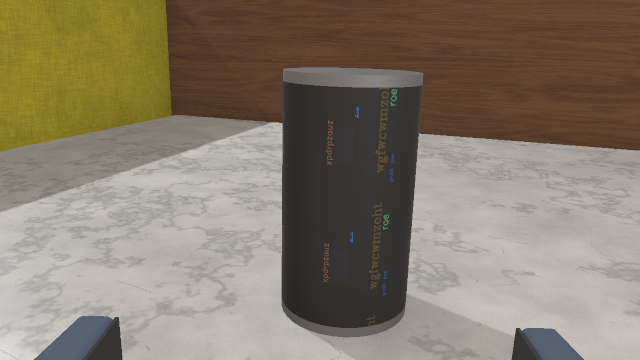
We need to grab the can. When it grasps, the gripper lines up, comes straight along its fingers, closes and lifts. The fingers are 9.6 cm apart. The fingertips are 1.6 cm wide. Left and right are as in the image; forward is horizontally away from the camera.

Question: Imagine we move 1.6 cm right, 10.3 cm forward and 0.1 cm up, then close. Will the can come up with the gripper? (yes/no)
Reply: no

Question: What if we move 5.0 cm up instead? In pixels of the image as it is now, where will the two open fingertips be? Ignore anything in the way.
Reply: (104, 145) and (540, 157)
